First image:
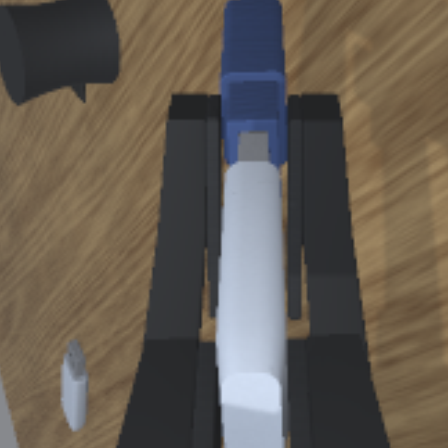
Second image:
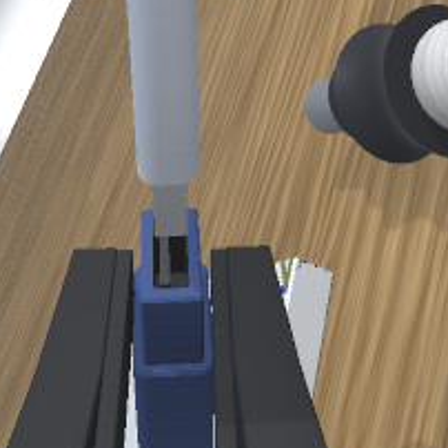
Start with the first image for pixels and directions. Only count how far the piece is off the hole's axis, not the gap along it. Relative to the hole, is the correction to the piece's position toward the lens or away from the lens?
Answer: Away from the lens
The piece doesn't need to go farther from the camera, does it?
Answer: Yes, it does.
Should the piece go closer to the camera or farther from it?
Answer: Farther
